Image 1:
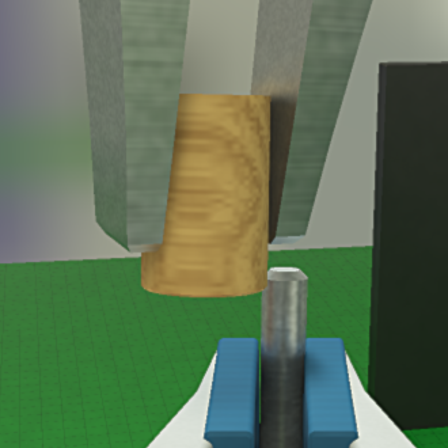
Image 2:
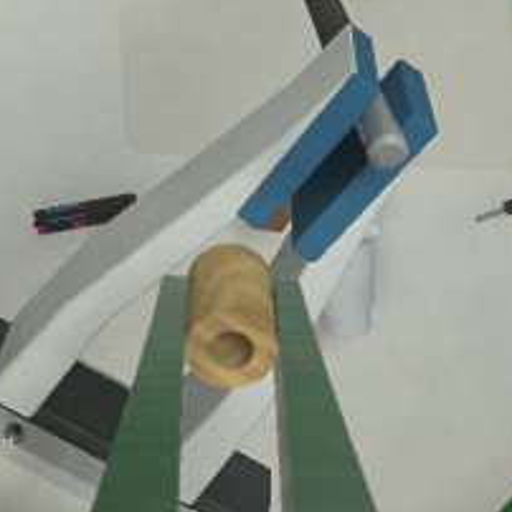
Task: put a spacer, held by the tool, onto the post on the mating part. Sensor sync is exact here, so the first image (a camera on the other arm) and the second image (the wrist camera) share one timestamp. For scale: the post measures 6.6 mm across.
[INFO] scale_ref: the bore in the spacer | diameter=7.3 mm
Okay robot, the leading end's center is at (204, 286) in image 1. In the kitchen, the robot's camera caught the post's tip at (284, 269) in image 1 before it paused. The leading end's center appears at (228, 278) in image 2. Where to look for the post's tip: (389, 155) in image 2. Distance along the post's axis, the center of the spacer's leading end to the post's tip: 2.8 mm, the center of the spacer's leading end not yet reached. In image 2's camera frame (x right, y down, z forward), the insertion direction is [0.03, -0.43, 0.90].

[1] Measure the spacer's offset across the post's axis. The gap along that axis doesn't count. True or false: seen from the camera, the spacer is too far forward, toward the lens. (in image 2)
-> False

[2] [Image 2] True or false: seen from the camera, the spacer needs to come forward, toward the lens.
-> True
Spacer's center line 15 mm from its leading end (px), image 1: (205, 155)
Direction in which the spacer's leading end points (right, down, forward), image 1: [-0.02, 0.98, 0.21]
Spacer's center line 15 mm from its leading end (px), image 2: (230, 325)
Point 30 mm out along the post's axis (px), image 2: (427, 241)
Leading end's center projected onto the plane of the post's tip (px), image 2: (228, 270)
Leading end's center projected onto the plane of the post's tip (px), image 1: (204, 310)
